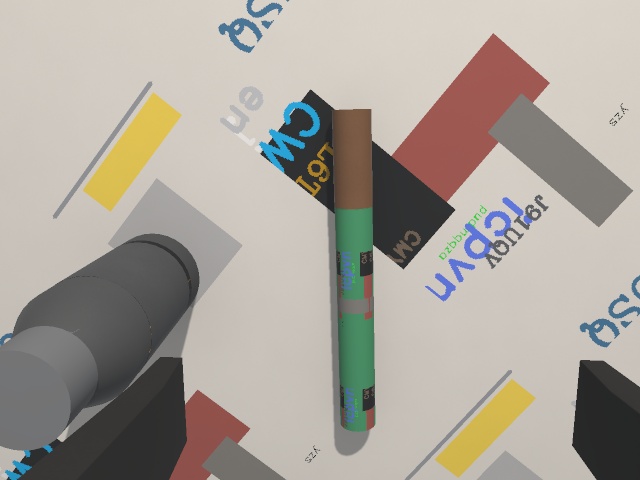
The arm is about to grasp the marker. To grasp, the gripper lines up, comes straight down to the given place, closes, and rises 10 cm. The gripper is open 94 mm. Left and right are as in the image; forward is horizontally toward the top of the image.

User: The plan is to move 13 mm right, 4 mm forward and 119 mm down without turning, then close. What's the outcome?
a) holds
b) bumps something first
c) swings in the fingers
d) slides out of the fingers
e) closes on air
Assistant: a

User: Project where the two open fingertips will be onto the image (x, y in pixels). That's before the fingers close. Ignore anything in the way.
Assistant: (282, 263) and (499, 264)

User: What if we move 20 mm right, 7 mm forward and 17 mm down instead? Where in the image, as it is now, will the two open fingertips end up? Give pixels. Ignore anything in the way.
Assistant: (272, 348) and (628, 351)

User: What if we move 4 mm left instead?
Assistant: (169, 400) and (560, 403)
